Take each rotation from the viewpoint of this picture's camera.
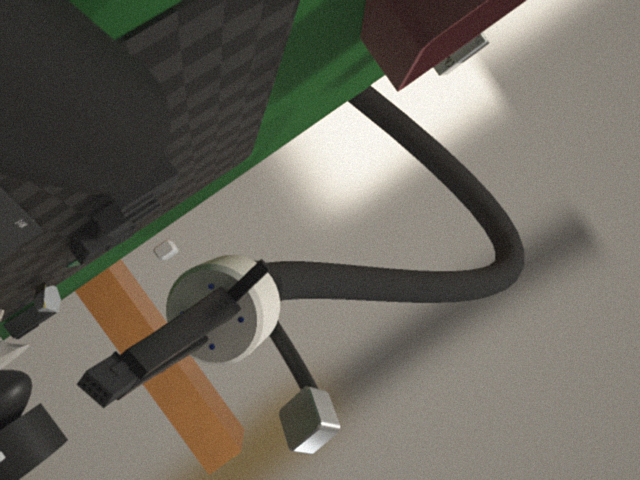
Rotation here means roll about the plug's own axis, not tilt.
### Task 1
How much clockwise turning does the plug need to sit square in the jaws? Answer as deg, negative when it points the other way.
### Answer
+8
